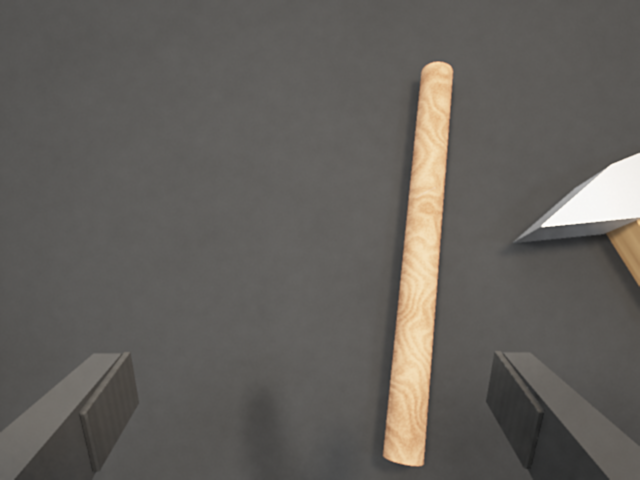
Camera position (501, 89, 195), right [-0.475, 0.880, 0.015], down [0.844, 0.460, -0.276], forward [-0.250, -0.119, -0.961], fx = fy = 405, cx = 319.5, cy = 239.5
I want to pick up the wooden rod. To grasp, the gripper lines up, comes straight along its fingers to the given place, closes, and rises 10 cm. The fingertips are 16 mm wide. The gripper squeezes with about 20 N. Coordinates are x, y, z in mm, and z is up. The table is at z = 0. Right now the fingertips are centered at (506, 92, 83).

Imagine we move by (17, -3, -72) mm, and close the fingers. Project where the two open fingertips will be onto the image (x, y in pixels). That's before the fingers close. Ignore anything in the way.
(179, 403) and (398, 402)

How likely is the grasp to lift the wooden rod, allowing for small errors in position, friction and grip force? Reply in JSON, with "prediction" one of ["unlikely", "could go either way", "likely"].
{"prediction": "unlikely"}

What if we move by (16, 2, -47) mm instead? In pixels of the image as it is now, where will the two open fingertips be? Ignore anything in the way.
(169, 414) and (424, 413)

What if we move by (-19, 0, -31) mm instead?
(205, 322) and (472, 321)

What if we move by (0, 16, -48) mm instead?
(226, 393) and (476, 392)

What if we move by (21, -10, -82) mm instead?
(167, 402) and (375, 401)

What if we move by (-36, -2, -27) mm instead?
(224, 275) and (490, 276)

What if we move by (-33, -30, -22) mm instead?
(146, 240) and (416, 241)

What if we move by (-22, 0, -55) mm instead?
(224, 321) and (453, 320)
